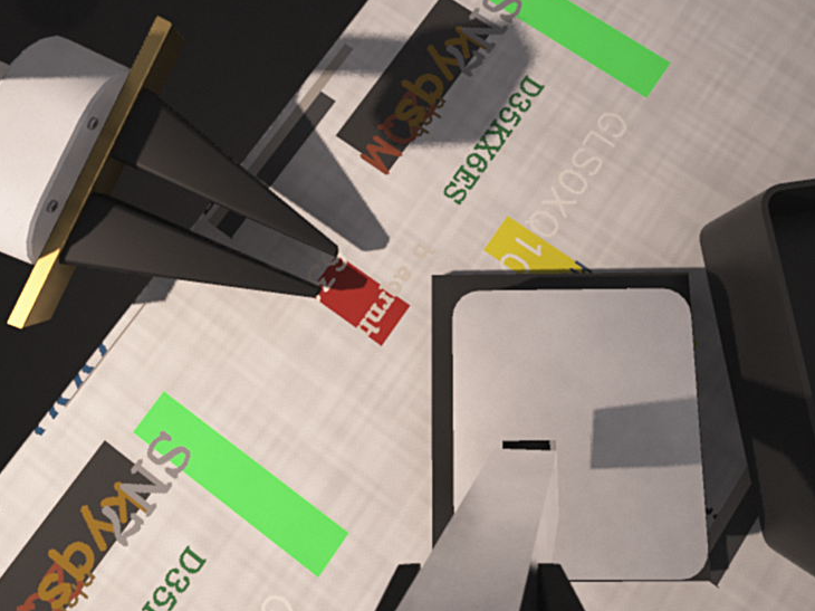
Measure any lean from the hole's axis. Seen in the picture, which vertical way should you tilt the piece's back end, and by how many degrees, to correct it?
Up, 7°
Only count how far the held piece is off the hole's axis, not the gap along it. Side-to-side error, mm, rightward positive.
-4.6 mm
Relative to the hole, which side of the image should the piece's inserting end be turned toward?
Left
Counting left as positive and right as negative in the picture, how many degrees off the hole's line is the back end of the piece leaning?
11°
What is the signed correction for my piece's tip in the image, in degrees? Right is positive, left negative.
-11°
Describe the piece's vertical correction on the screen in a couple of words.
Move it down
